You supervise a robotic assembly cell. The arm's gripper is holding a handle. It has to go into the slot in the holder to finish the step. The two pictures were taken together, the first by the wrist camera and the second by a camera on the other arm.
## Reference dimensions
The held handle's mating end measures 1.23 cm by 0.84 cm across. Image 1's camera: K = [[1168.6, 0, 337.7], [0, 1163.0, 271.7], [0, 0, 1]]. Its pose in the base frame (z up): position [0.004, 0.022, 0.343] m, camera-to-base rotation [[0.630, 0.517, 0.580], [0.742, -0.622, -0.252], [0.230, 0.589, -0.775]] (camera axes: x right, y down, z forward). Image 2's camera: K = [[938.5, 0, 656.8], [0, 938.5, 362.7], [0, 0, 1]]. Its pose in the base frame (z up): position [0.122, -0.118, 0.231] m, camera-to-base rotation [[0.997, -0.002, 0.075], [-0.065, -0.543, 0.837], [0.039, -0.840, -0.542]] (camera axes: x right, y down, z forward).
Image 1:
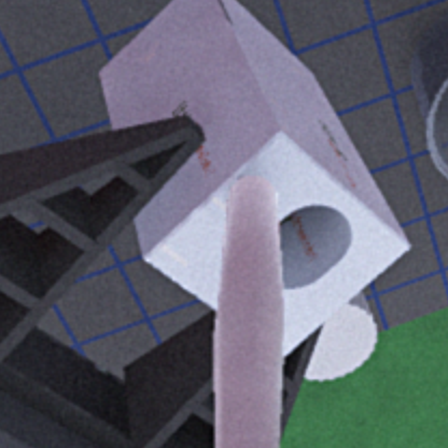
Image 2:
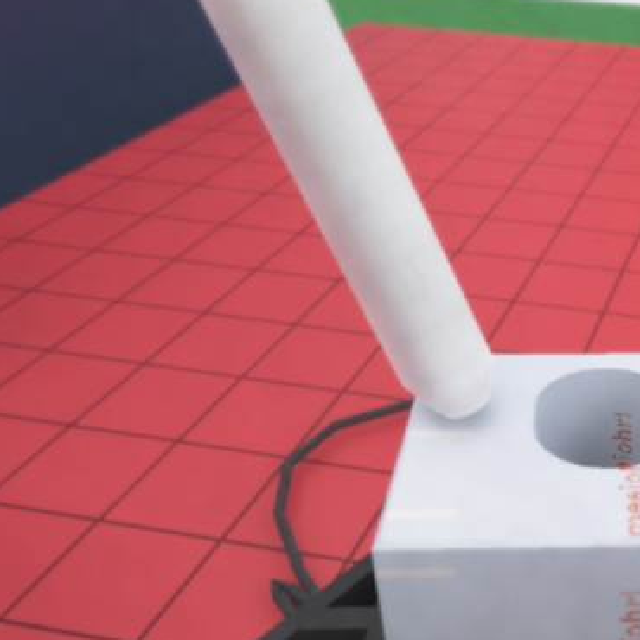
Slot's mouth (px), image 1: (303, 247)
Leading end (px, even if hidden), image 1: (250, 203)
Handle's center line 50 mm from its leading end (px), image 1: (249, 299)
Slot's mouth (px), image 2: (607, 414)
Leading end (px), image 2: (462, 401)
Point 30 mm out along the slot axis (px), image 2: (609, 144)
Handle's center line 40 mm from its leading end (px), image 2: (278, 31)
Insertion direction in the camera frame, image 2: [-0.04, 0.86, 0.51]
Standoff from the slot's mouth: 1.3 mm
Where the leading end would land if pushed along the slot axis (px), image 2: (462, 412)
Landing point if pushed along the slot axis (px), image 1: (249, 199)
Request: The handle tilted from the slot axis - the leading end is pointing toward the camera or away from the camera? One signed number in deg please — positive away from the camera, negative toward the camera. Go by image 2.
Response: -4.3
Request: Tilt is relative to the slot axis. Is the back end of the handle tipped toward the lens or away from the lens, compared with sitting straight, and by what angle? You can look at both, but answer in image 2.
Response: Away from the lens, 4.3°
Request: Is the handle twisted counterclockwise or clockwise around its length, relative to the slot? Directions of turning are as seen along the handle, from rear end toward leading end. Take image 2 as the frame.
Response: Counterclockwise
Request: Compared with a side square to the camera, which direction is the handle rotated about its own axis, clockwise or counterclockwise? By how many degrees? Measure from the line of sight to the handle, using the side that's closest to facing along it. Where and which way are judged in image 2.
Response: Counterclockwise, 17.0 deg
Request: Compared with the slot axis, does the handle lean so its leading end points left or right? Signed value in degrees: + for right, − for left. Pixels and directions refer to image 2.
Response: 19.6
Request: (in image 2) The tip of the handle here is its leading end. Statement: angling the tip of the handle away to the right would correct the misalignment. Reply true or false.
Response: false
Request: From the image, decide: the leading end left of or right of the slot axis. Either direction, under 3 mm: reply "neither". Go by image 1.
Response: Left
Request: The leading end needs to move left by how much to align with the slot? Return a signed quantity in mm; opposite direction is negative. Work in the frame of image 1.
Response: -5.7
